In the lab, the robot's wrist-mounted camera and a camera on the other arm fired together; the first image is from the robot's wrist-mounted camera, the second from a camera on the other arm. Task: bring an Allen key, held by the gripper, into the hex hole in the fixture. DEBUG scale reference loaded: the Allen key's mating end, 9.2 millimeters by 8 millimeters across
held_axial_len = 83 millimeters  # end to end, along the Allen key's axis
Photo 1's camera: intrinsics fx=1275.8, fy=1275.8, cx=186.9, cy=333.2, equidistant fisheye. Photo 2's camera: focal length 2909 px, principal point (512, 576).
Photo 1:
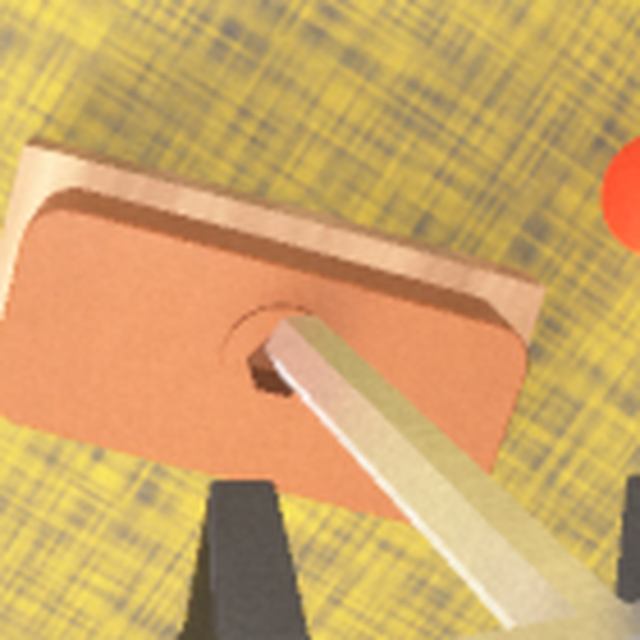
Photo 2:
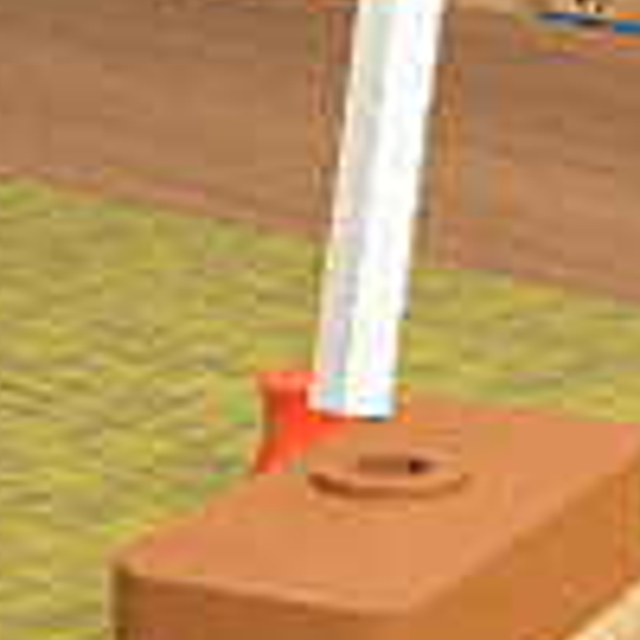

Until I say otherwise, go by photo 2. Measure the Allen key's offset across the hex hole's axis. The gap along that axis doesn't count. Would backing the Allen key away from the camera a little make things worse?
Yes

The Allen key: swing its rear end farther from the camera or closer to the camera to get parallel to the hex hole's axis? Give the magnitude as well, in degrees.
Closer, 14.1°

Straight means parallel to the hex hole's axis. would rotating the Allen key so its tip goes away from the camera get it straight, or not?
yes

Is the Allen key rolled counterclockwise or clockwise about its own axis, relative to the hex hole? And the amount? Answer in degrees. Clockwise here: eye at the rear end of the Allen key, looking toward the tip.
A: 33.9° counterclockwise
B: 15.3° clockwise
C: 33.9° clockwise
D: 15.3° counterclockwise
D

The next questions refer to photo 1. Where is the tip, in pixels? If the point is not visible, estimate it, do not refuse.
(296, 342)

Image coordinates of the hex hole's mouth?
(280, 365)

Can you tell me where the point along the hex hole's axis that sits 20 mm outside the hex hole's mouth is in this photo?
(291, 414)

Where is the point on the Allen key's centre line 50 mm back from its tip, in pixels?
(462, 512)

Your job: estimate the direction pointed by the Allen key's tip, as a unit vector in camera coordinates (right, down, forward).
[-0.26, -0.33, 0.91]

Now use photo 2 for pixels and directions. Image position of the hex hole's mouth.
(389, 465)

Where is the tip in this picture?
(349, 417)

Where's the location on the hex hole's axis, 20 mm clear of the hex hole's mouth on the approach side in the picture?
(394, 274)

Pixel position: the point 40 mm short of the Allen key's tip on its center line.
(398, 29)

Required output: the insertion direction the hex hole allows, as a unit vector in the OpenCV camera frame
[-0.03, 0.95, 0.31]

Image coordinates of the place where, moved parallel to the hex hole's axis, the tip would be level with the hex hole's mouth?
(348, 458)

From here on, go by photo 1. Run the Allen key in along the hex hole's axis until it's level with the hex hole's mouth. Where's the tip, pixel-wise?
(293, 333)
